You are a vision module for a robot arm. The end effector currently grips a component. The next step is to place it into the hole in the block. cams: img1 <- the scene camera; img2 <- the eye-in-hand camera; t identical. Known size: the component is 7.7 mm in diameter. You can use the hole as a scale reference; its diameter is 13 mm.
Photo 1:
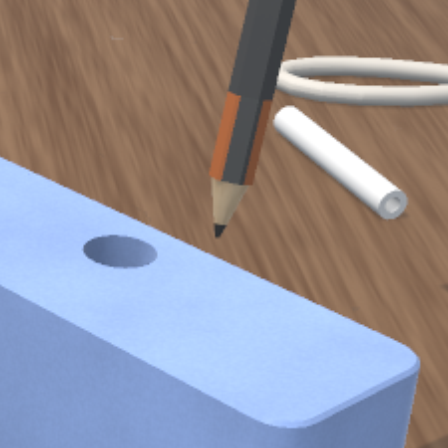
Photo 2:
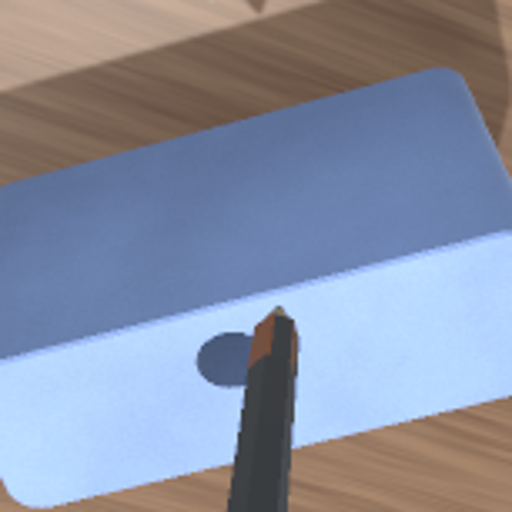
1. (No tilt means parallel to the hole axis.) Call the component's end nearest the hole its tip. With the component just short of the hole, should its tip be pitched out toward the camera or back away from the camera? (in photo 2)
Out toward the camera

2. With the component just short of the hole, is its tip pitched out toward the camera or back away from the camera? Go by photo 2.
Back away from the camera

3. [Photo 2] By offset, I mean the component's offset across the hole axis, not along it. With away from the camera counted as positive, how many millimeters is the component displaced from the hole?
-14 mm

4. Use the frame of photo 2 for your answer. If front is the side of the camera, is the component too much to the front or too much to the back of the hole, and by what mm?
Too much to the front, 14 mm.

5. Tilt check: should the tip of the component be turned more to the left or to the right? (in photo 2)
left

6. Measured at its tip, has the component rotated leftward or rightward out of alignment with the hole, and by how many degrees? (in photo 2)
Rightward, 7°

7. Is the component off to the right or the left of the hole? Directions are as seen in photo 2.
It's off to the right.

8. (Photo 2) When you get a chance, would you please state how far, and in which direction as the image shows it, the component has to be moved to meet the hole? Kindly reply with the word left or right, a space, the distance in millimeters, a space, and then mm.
left 9 mm
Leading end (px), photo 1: (217, 237)
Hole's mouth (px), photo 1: (120, 251)
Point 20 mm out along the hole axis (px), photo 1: (131, 146)
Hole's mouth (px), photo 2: (232, 360)
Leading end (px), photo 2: (279, 307)
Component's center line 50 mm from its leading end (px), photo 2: (262, 461)
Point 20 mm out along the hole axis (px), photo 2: (240, 438)
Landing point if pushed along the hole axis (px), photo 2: (277, 294)
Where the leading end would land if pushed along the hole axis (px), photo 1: (214, 256)
